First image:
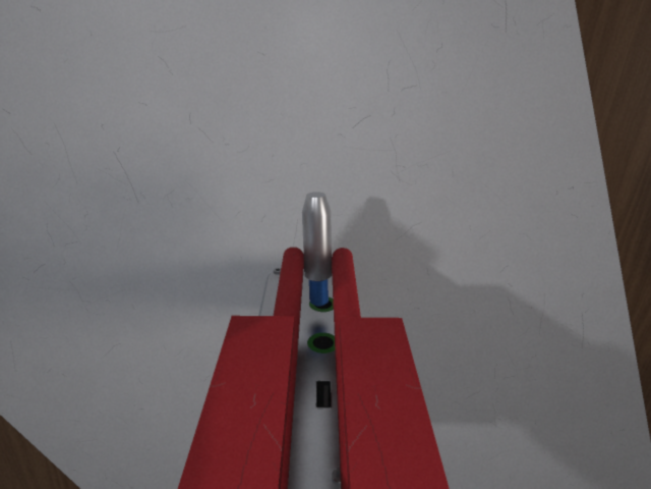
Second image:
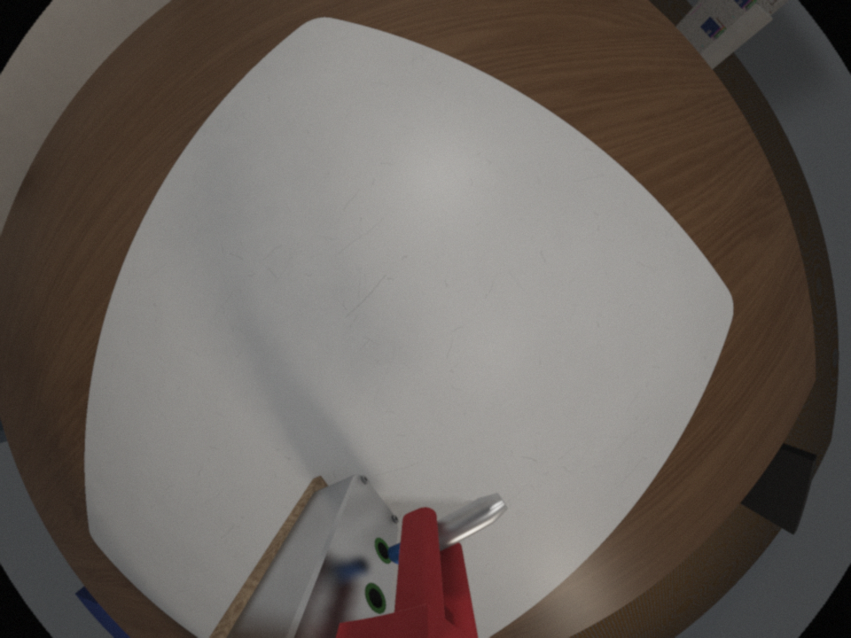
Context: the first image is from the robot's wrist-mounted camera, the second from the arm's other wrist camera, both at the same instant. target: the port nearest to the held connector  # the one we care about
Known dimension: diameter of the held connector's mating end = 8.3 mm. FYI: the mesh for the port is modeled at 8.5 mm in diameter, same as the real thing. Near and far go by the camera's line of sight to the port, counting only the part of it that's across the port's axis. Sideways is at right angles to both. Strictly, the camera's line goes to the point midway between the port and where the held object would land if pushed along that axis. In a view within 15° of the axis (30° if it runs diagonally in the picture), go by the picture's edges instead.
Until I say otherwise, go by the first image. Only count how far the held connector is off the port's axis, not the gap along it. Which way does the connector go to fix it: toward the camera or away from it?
Away from the camera, 8.4 mm.
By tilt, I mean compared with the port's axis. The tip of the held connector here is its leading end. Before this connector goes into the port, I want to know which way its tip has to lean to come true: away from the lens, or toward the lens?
Away from the lens
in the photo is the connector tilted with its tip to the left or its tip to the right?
right
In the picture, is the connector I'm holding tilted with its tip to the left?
No
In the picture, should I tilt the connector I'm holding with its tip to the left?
Yes
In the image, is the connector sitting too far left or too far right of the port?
Left
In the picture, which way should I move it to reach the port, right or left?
right
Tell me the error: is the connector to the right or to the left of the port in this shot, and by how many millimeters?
To the left, 1.8 millimeters
